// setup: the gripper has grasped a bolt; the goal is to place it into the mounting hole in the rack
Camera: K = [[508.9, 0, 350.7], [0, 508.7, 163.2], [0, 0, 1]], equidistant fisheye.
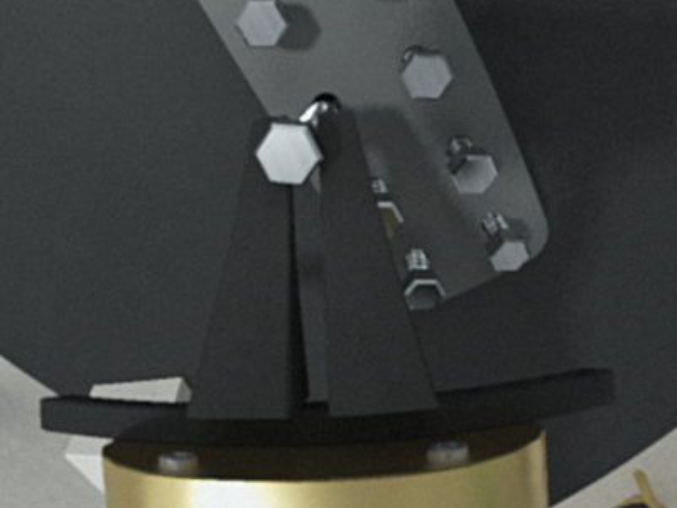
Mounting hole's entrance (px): (326, 106)
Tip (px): (324, 113)
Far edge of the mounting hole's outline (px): (325, 119)
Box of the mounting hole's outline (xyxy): [311, 92, 340, 119]
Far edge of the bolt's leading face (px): (323, 126)
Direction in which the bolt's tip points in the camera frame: [0.10, -0.26, 0.96]
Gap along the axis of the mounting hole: 4 mm
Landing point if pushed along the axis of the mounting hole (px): (325, 108)
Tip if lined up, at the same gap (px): (326, 111)

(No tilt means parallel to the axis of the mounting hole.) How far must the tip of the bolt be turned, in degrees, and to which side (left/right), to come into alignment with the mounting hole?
8 degrees, left

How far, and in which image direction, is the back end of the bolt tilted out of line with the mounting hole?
8° to the left

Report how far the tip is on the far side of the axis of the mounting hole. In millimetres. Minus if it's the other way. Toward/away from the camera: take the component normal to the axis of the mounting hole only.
1

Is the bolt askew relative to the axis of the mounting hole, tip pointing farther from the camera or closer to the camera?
Farther

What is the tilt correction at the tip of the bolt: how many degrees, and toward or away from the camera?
9° toward the camera
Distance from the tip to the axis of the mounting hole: 1 mm
